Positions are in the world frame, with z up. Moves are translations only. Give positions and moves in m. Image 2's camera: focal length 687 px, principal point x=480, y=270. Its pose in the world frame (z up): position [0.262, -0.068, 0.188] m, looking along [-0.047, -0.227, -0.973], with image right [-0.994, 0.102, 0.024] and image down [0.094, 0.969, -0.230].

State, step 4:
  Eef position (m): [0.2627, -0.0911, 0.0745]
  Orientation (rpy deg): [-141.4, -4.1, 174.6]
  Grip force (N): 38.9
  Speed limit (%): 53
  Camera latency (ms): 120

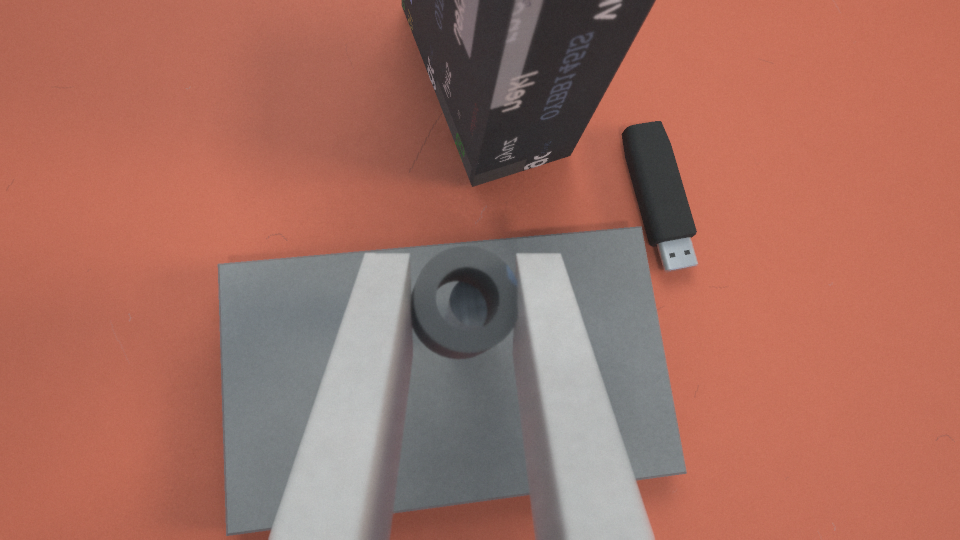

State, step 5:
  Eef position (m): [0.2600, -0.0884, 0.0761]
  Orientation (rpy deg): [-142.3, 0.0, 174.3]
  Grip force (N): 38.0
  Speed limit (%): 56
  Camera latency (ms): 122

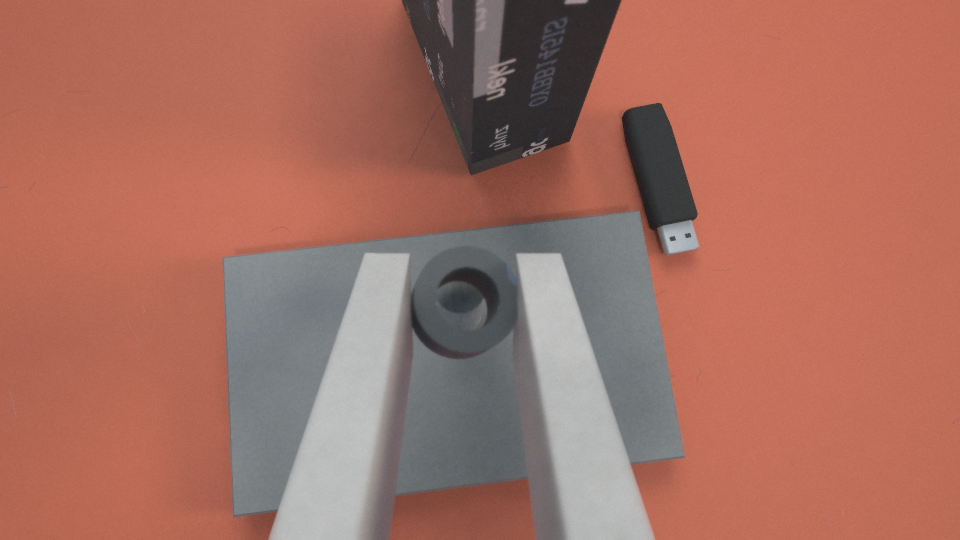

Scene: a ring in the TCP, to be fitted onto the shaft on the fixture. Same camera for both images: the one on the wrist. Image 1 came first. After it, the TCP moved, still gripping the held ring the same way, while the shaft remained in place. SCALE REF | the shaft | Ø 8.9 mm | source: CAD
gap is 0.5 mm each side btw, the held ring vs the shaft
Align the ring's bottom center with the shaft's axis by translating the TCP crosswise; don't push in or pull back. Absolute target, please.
[0.2593, -0.0928, 0.0761]

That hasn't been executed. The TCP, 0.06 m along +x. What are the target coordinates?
[0.3200, -0.0884, 0.0761]
